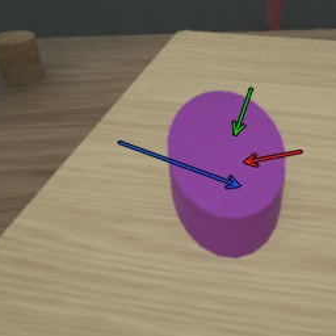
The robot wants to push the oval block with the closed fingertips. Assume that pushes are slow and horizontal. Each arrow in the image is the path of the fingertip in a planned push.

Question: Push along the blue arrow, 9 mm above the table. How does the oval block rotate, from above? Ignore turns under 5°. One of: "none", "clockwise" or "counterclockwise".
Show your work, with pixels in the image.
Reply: The push goes from (119, 142) to (238, 185).
In the image, it goes mostly right.
The center of mass is at (225, 157). Projected to the push's height, it's at (225, 162).
The push's line passes below the center of mass.
Pushing right, below the center of mass, turns it counterclockwise.
Answer: counterclockwise
